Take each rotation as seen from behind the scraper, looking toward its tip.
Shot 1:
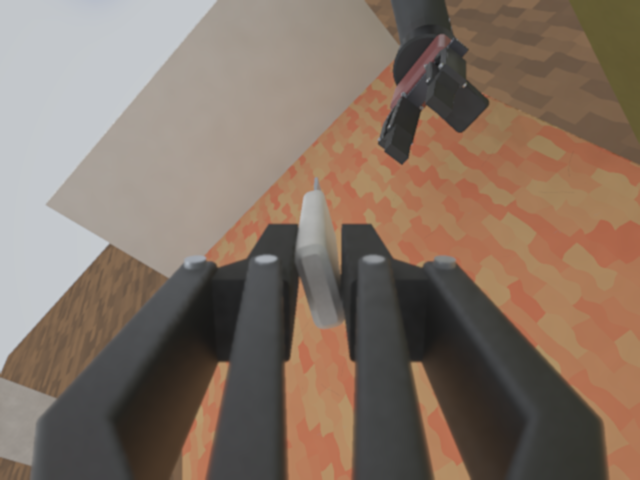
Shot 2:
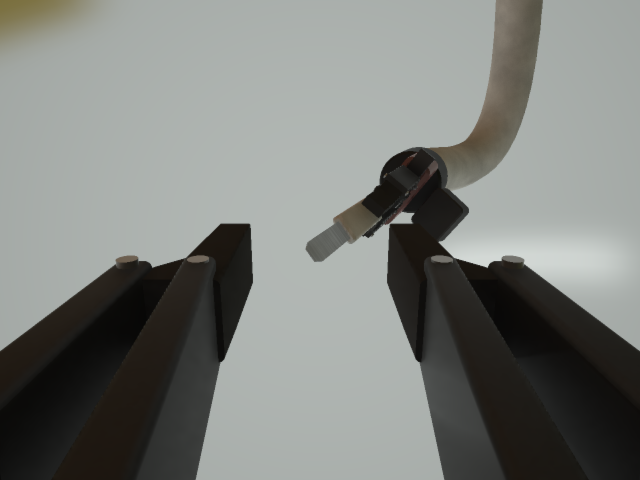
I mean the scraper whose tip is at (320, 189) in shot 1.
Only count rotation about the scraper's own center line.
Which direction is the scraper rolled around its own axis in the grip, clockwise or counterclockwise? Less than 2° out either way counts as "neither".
Counterclockwise
